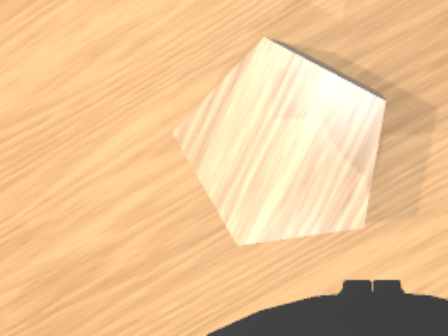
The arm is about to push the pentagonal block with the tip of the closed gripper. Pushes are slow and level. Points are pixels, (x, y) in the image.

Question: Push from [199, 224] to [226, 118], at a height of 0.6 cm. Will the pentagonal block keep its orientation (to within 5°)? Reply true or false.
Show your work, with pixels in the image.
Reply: In the image, it goes mostly up.
The center of mass is at [293, 142]. Projected to the push's height, it's at [298, 137].
The push's line passes left of the center of mass.
Pushing up, left of the center of mass, turns it clockwise.
Answer: false
